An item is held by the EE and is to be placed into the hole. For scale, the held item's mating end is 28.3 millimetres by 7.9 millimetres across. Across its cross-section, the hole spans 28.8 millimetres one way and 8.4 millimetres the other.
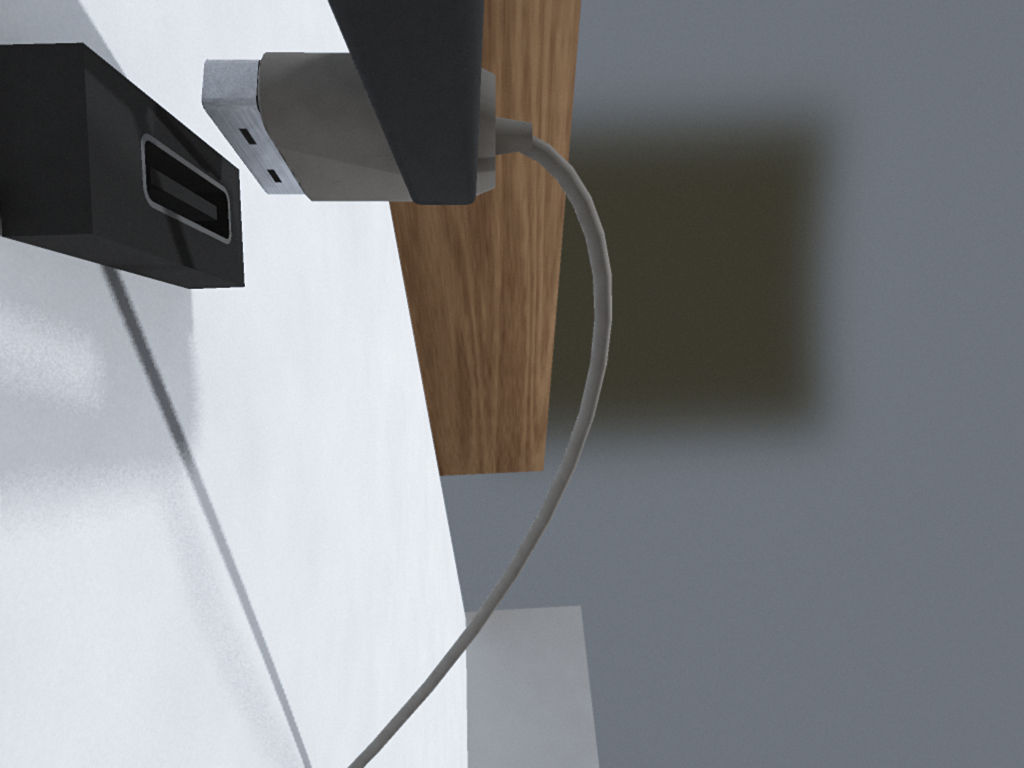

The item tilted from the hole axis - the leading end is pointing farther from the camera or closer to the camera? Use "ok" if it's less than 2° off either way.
ok
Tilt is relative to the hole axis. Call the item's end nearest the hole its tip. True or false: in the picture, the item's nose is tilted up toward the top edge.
True
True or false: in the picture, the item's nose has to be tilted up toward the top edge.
False
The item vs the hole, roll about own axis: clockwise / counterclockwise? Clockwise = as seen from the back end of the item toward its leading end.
clockwise
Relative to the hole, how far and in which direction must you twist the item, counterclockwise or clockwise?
Twist it 11° counterclockwise.
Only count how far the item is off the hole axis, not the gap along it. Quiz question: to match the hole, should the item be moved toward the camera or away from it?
Toward it
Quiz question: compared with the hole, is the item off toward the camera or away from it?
Away from it
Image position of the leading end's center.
[239, 134]
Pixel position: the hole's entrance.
[192, 196]
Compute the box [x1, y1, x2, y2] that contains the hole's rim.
[143, 136, 229, 240]
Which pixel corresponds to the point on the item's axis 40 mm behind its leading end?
[487, 136]
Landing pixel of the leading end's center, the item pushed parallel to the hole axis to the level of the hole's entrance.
[194, 136]
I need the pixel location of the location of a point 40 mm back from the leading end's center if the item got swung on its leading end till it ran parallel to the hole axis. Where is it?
[487, 127]
